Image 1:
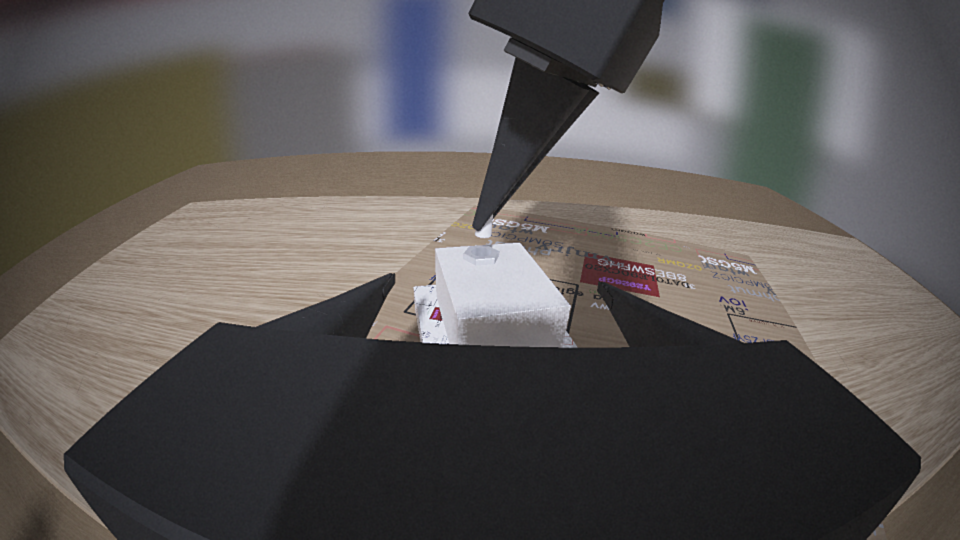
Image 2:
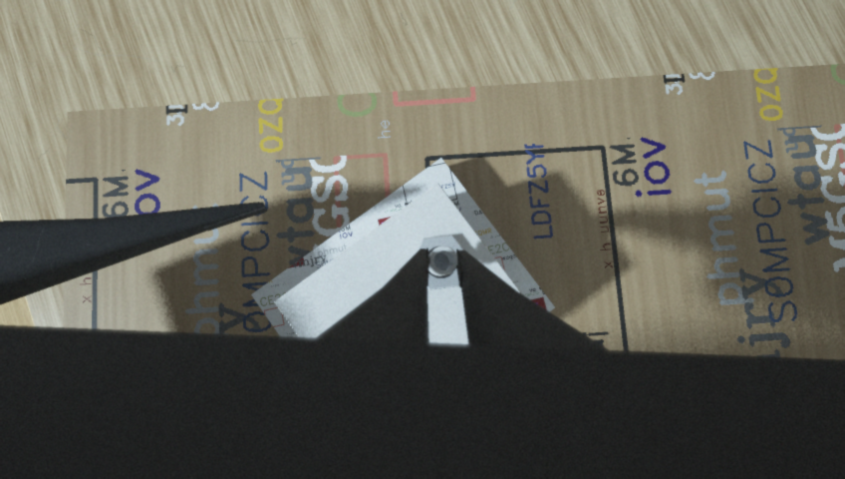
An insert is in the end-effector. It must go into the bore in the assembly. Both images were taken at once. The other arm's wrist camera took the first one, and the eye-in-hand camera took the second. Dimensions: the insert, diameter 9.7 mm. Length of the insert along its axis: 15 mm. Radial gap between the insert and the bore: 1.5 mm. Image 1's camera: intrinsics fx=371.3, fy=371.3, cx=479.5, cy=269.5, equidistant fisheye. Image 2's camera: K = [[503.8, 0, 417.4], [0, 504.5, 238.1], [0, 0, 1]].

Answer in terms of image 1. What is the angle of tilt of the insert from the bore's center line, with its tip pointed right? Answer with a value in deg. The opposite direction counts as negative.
-2
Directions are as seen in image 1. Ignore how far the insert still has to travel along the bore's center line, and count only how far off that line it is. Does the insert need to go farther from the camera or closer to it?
Farther from the camera, by 1 mm.
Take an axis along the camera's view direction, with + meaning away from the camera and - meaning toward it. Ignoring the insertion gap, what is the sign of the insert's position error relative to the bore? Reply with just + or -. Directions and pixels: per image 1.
-
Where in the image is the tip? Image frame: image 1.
(483, 234)
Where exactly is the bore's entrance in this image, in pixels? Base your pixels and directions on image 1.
(481, 251)
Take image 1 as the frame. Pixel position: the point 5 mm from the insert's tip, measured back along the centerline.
(483, 226)
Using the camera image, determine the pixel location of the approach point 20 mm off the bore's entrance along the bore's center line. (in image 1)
(482, 221)
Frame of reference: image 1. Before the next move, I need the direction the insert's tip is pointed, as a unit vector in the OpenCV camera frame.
[-0.08, 0.89, 0.45]
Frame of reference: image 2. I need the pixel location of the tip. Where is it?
(440, 262)
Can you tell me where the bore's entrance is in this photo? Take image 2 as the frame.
(440, 262)
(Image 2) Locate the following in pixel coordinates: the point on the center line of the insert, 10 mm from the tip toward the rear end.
(442, 261)
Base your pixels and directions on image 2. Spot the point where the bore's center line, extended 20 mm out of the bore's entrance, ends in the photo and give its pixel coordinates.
(443, 257)
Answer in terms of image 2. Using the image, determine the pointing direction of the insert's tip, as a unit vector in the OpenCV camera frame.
[-0.04, 0.09, 0.99]
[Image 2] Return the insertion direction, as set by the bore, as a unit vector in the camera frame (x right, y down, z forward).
[0.00, 0.12, 0.99]
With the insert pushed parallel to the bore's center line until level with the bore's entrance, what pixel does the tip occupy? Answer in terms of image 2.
(438, 264)
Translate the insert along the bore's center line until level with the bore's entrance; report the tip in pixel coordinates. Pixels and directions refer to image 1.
(482, 252)
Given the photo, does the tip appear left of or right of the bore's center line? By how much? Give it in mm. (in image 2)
Left, 1 mm
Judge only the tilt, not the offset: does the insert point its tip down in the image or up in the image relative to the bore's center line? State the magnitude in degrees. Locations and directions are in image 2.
Up, 2°
